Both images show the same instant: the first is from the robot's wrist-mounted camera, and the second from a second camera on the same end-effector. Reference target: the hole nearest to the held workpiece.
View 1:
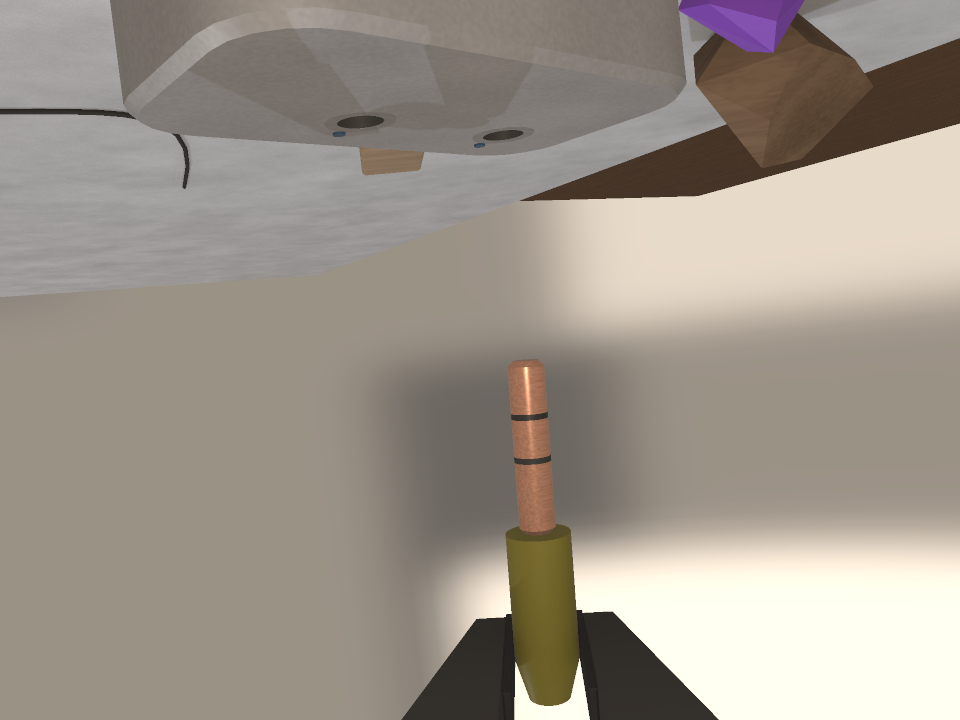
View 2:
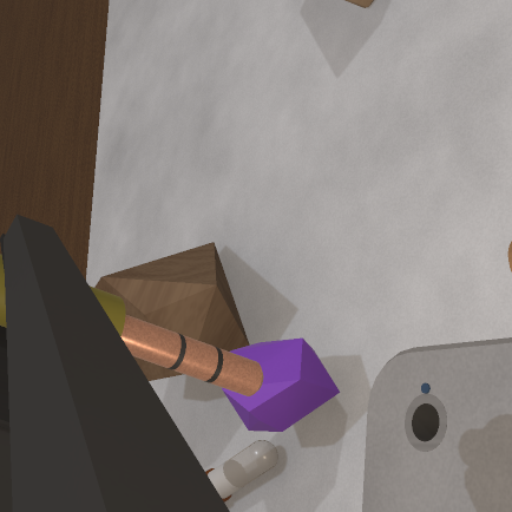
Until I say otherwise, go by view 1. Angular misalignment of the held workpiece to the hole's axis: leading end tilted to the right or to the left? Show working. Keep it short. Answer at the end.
Leading end at (525, 360)
50 mm back along its center line: (546, 644)
If it were straight, that would be at (557, 646)
The difference has a component of 10.9 px to the left
At about 5.74 px/mm, that's 10.9 / 5.74 = 1.9 mm
Its tail end leans asin(1.9 / 50) = 2° that way, so its leading end points to the right
Answer: Right
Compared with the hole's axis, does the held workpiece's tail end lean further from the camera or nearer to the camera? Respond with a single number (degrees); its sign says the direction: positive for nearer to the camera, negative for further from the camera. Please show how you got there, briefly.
Leading end at (525, 360)
50 mm back along its center line: (546, 644)
If it were straight, that would be at (557, 646)
The difference has a component of 2.6 px further from the camera
At about 2.25 px/mm, that's 2.6 / 2.25 = 1.2 mm
Its tail end leans asin(1.2 / 50) = 1° that way, so its leading end points nearer to the camera
Answer: -1
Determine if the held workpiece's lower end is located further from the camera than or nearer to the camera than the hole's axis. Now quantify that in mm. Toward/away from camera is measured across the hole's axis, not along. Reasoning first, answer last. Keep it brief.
View 1: leading end at (525, 360), hole at (503, 135)
View 2: leading end at (255, 380), hole at (425, 422)
Let g be the gap along the axis, d the offset away from view 1's camera, and s the offset to the right in view 1
s ≈ -0.5 mm
In view 1 it looks 37.4 mm out along the axis: 0.97 g + 0.22 d = 37.4
In view 2 it looks 1.6 mm across the axis (down is positive): -0.56 d + 0.83 s = 1.6
Solving: g = 39.4 mm, d = -3.6 mm
Answer: Nearer, 3.6 mm
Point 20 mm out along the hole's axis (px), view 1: (516, 249)
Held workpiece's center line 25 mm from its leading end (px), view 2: (133, 336)
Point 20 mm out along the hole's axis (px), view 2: (336, 395)
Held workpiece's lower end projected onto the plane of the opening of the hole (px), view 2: (436, 434)
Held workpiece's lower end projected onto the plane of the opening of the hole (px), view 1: (499, 130)
